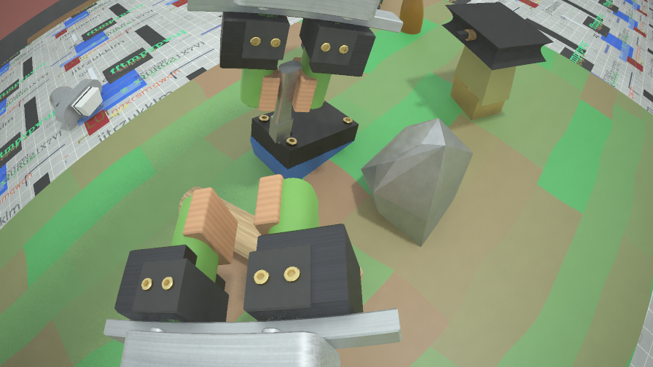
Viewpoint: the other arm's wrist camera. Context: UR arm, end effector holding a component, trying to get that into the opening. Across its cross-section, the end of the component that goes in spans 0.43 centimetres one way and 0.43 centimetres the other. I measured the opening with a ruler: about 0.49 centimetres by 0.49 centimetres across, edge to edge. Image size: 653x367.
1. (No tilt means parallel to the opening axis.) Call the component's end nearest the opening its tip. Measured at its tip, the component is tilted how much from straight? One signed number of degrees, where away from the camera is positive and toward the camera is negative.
+20°
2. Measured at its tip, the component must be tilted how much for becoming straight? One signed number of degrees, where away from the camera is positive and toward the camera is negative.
-20°
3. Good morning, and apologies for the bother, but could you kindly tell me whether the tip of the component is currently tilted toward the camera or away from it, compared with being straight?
Away
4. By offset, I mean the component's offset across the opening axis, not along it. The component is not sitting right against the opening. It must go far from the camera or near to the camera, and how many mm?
Far from the camera, by 9.6 mm.
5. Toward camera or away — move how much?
9.6 mm away from the camera.
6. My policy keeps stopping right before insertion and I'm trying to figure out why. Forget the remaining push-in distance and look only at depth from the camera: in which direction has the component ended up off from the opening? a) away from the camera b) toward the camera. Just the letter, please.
b
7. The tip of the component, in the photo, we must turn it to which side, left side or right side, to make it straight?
right
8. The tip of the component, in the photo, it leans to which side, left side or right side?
left
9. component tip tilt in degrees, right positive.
-2
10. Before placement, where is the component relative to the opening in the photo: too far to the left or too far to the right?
It's too far to the left.
